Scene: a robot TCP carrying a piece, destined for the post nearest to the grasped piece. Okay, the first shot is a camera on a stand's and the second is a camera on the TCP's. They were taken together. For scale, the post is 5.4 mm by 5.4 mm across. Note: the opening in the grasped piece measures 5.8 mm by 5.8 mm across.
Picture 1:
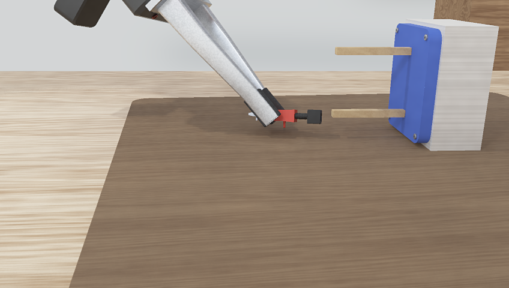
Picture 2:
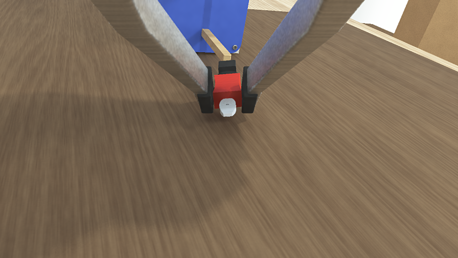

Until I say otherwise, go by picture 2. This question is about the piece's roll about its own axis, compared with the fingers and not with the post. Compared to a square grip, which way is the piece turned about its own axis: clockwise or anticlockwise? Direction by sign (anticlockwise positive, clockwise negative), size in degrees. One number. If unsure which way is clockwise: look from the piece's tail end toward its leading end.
4.9
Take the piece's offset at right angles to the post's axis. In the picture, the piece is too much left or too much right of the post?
Too much left
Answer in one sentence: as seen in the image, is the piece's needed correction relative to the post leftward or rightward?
Its needed correction is rightward.
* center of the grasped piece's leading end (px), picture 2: (227, 68)
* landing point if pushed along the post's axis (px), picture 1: (331, 116)
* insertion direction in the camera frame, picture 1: [1.00, -0.01, 0.07]
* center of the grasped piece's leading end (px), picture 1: (321, 117)
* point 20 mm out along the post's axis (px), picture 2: (237, 71)
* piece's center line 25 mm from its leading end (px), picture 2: (227, 85)
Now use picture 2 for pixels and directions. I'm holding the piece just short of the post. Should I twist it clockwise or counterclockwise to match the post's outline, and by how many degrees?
Clockwise, 14.0 degrees.
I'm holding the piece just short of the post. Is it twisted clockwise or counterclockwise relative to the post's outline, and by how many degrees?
Counterclockwise, 14.0 degrees.
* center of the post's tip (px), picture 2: (227, 58)
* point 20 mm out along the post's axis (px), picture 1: (305, 113)
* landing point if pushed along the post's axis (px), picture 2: (223, 63)
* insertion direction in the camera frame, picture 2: [-0.31, -0.55, 0.78]
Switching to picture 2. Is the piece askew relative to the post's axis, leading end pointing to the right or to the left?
right
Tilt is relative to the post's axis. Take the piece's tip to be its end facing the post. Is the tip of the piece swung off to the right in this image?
Yes.
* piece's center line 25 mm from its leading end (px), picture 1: (288, 115)
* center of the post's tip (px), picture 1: (331, 113)
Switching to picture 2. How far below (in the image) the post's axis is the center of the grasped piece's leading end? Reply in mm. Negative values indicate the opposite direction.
3
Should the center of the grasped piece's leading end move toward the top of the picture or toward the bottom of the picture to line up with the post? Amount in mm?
3 mm up
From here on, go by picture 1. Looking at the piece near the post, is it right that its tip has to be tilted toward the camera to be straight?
No
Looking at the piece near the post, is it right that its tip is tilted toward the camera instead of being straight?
Yes
